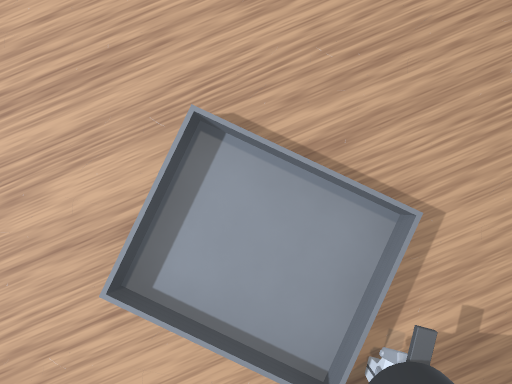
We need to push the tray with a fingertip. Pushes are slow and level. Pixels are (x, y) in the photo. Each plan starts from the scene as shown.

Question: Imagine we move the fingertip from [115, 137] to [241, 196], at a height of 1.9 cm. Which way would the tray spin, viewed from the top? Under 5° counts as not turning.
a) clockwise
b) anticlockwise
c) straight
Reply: a

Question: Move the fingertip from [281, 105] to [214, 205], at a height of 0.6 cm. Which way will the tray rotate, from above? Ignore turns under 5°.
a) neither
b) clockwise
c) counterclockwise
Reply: c

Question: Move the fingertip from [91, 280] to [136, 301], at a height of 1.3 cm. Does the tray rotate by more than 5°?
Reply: Yes
